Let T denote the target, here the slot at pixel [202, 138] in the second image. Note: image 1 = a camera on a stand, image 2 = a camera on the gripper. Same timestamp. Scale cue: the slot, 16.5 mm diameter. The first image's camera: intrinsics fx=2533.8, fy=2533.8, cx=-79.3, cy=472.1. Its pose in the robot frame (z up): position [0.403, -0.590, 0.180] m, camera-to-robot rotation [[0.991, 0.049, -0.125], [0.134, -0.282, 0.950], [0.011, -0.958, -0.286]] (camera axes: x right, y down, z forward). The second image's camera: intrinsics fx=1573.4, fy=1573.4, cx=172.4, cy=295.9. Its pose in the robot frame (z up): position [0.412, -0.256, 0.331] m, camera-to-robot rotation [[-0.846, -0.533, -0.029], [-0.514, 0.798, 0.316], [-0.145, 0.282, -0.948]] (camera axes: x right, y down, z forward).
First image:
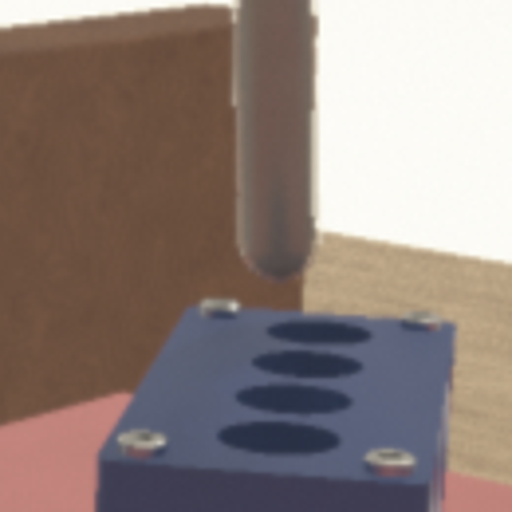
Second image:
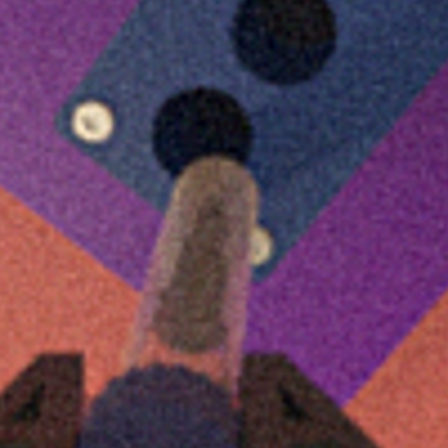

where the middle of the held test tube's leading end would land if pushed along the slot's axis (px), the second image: (223, 180)

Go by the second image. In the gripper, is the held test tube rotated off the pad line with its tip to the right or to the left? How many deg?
right, 4.5°
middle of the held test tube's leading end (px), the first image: (280, 280)

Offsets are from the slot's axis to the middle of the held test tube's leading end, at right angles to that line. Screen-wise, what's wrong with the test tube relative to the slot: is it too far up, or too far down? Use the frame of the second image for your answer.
It's too far down on the screen.

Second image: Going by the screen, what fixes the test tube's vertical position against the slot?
Bring it higher

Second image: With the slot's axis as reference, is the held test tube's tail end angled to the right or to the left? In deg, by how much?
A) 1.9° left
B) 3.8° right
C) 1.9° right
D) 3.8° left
B

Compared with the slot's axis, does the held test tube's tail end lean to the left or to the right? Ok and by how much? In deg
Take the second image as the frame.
right, 3.8°
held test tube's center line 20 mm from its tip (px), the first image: (277, 153)
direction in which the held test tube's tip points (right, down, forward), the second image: [0.08, -0.31, 0.95]
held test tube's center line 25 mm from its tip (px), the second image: (208, 234)
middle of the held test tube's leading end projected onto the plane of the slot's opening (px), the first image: (277, 325)
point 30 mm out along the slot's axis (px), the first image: (330, 141)
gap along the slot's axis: 0.7 cm
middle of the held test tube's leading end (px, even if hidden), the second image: (218, 190)
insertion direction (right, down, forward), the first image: [-0.01, 0.96, 0.29]
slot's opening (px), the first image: (319, 332)
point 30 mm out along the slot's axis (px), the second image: (174, 178)

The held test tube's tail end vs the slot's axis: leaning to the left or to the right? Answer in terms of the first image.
left

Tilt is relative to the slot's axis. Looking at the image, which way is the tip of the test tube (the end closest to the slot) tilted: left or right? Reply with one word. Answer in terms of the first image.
right
